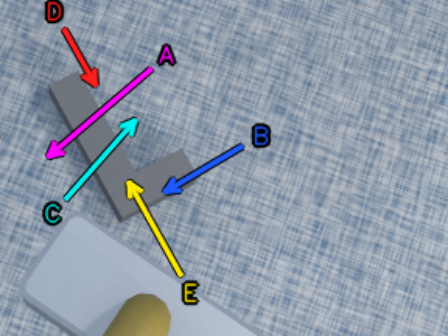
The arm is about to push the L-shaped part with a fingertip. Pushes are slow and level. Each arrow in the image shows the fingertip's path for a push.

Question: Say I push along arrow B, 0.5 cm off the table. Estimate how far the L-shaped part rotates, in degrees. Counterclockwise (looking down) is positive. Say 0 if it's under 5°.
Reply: -22
